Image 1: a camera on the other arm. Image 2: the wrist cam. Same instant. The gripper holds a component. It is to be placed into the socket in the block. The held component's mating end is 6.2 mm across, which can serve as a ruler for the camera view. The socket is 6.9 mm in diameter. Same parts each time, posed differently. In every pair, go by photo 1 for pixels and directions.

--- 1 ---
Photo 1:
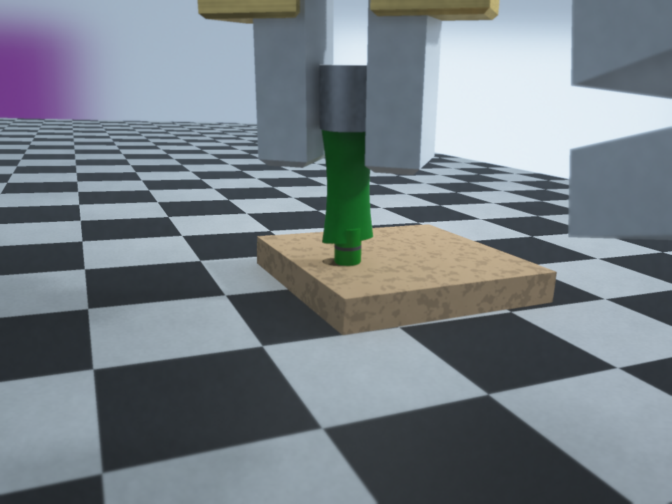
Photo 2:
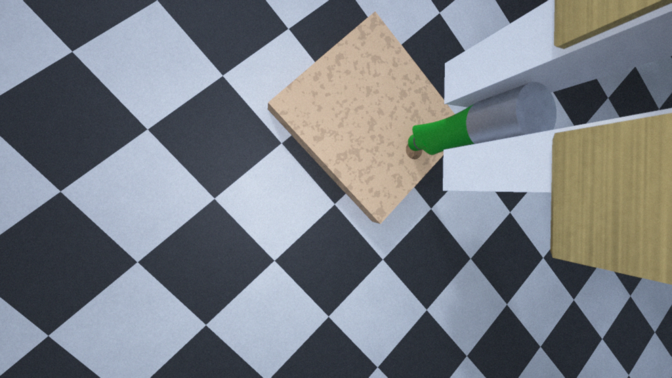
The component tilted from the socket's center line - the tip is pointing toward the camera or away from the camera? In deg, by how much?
Away, 3°

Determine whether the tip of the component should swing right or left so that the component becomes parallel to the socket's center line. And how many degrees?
Left, 2°

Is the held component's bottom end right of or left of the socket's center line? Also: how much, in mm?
Right, 2.5 mm
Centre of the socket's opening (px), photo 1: (336, 261)
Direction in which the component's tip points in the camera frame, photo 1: [0.00, 0.95, 0.32]

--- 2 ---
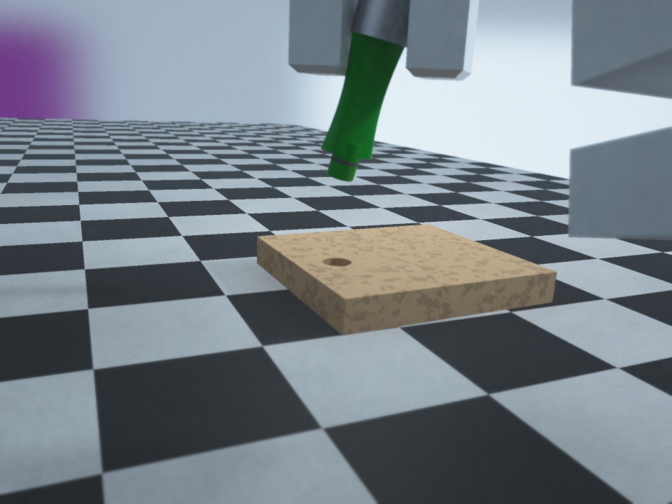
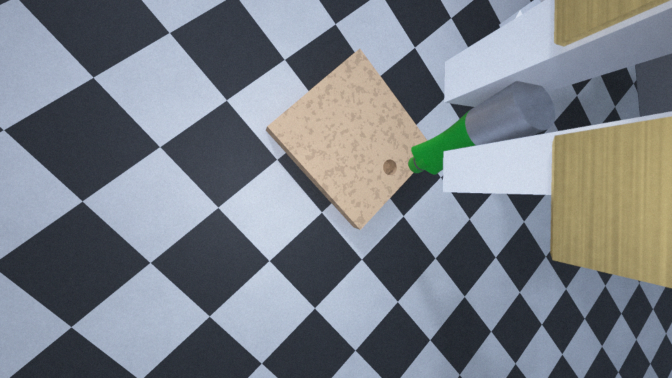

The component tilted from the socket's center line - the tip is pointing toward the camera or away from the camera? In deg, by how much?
Away, 4°

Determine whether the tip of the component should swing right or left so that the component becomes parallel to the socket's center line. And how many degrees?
Right, 13°

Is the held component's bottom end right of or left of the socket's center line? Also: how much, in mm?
Left, 0.2 mm
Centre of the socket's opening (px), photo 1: (336, 261)
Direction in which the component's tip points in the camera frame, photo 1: [-0.27, 0.91, 0.33]

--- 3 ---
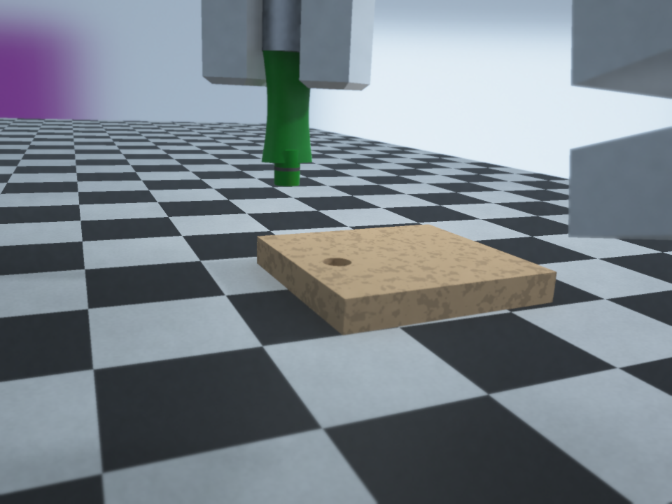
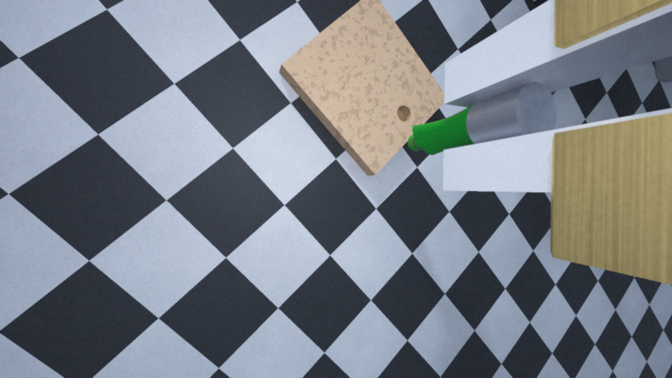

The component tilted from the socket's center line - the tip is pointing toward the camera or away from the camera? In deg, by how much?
0°

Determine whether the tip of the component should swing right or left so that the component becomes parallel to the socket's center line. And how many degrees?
0°

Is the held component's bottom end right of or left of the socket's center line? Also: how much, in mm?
Left, 12.5 mm
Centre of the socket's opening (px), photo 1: (336, 261)
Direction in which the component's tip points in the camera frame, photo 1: [-0.04, 0.96, 0.26]

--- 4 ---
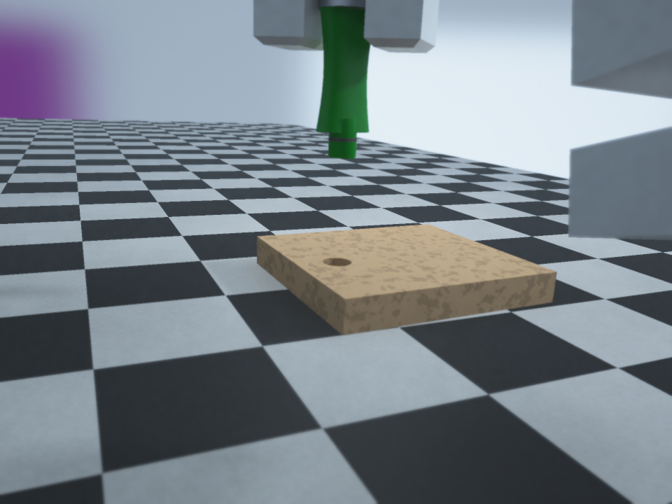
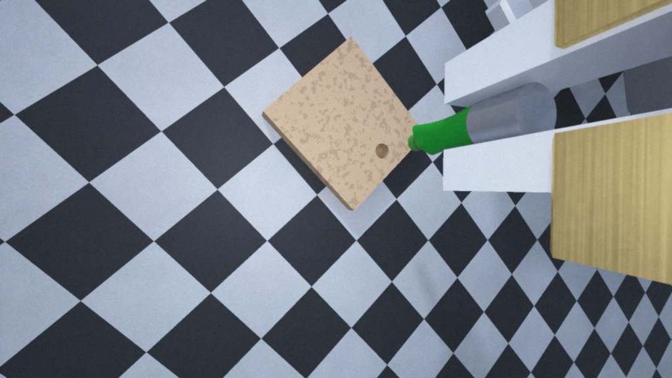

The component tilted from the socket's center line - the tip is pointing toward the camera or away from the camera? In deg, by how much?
0°

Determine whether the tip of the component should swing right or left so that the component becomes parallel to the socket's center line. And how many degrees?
0°

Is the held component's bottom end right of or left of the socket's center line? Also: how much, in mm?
0.0 mm
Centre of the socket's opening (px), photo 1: (336, 261)
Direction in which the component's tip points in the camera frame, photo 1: [-0.04, 0.96, 0.26]

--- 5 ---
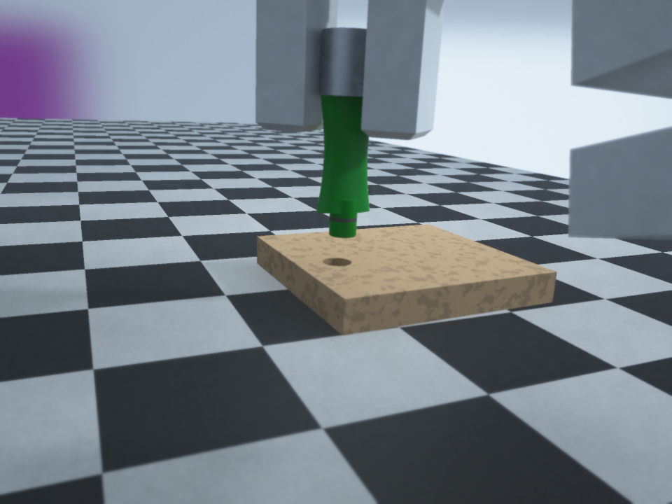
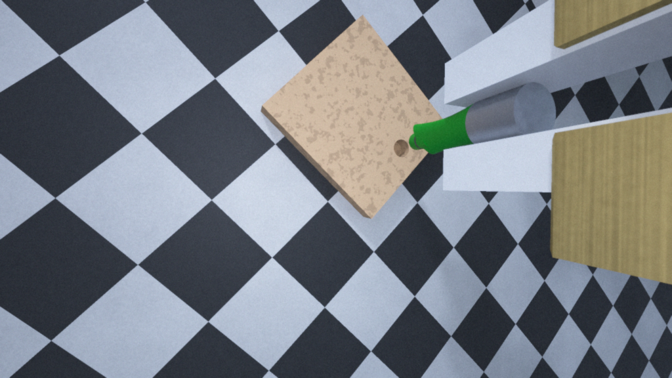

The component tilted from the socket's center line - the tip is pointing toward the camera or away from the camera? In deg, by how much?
Toward, 1°

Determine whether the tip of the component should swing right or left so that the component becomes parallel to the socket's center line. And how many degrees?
0°

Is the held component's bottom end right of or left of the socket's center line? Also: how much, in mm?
Right, 1.0 mm
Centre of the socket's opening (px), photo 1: (336, 261)
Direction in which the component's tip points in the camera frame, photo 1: [-0.04, 0.97, 0.25]

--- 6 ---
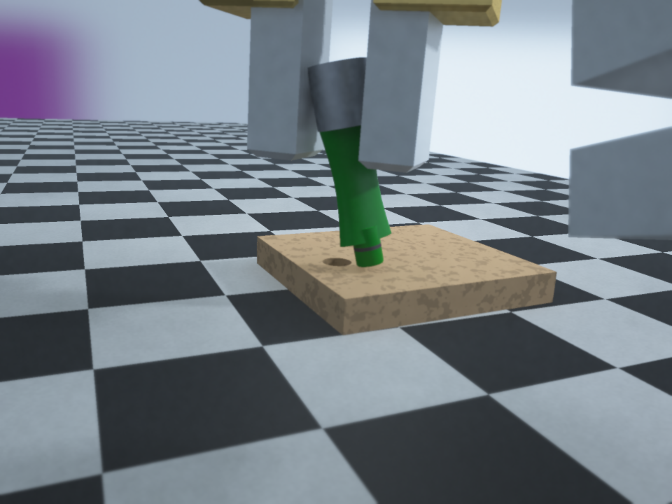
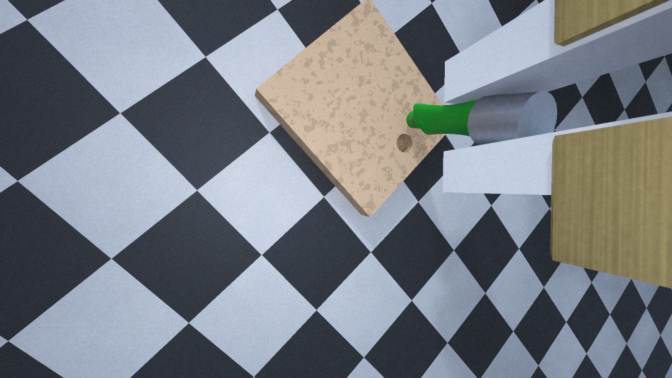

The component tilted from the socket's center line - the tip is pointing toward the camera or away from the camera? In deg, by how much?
Toward, 1°

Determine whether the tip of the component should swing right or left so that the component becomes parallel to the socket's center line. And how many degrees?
Left, 13°

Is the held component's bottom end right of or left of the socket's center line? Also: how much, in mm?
Right, 7.6 mm
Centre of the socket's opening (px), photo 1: (336, 261)
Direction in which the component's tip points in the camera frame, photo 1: [0.18, 0.96, 0.23]
